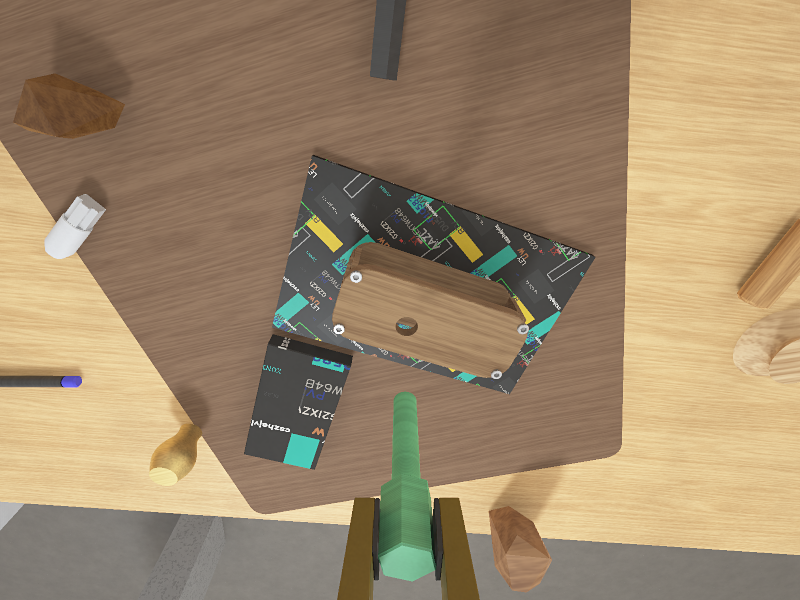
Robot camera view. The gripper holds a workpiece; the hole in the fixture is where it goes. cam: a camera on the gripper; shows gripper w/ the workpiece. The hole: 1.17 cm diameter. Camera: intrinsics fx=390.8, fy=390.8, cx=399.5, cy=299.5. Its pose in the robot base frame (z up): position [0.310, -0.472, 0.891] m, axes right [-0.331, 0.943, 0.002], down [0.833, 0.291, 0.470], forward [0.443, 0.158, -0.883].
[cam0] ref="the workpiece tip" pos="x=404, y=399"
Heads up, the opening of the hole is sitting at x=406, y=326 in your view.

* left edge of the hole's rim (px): x=395, y=326
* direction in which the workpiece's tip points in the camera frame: [0.00, -0.43, 0.90]

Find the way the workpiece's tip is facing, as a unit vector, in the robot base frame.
[0.04, 0.02, -1.00]

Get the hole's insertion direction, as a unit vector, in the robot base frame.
[0.00, 0.00, -1.00]

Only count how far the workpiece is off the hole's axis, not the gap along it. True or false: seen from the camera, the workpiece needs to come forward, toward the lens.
True
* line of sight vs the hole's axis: 32 degrees

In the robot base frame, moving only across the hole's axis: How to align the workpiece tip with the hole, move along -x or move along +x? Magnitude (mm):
14 mm -x
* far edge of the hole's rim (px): x=406, y=336

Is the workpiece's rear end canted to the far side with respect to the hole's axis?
no

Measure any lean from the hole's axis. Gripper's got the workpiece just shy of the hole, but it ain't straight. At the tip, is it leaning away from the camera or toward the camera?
Away
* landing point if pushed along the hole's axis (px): x=404, y=350
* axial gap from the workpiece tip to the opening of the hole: 38 mm
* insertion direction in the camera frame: [0.00, -0.47, 0.88]

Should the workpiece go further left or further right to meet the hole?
right

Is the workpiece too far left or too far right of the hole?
left
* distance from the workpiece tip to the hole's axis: 15 mm
